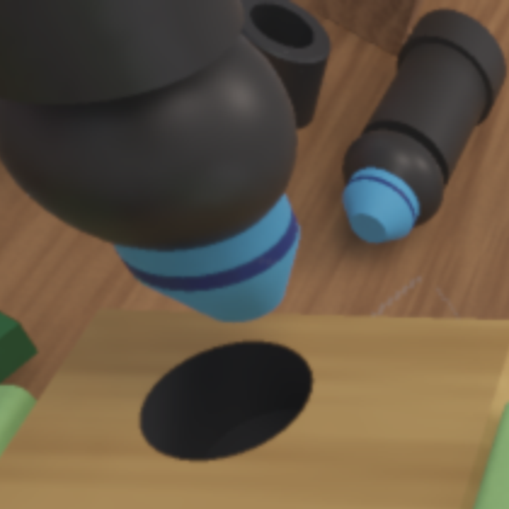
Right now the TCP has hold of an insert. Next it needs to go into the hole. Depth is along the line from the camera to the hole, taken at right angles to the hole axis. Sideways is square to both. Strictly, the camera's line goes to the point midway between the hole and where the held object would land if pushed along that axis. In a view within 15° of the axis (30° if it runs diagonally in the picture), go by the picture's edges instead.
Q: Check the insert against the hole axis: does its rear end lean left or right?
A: Right
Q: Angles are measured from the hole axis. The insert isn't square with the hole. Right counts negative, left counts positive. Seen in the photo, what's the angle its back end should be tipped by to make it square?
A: 3°
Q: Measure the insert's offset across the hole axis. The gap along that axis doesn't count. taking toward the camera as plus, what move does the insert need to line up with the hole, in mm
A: +1.5 mm
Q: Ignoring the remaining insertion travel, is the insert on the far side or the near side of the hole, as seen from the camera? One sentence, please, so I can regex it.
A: It is on the far side.
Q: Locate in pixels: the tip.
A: [243, 297]
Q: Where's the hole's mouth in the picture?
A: [227, 398]
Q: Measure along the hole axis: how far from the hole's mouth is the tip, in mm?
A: 6.2 mm
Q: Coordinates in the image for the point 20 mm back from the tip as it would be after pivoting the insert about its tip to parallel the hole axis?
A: [66, 15]
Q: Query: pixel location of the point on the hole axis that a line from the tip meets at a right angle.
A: [183, 337]
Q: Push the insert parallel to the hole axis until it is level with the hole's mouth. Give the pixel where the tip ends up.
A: [282, 358]
